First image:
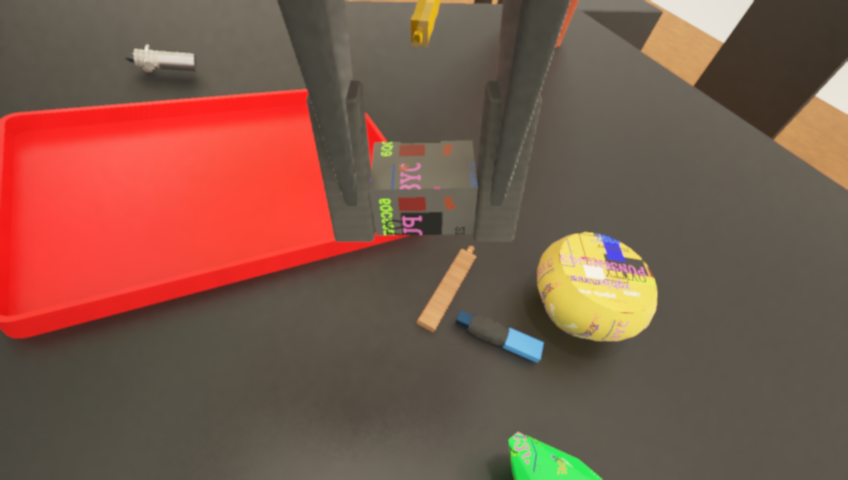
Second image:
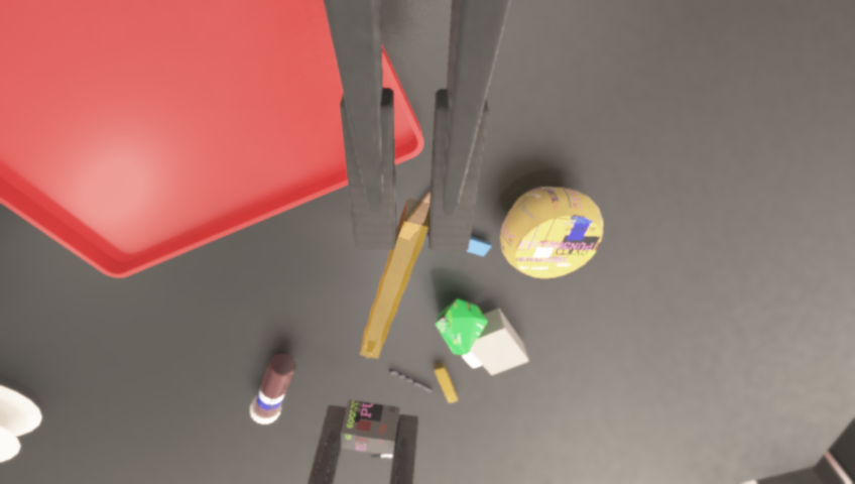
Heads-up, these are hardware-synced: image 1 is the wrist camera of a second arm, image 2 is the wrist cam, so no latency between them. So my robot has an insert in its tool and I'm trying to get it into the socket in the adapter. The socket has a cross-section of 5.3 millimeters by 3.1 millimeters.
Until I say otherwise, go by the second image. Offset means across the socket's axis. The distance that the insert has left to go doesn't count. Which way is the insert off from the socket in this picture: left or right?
right
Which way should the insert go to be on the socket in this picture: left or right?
left
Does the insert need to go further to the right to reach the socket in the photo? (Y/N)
N
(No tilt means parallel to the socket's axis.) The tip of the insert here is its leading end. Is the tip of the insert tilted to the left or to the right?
The tip is tilted to the left.
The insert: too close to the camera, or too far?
Too close
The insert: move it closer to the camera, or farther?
Farther
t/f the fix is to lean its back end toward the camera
false
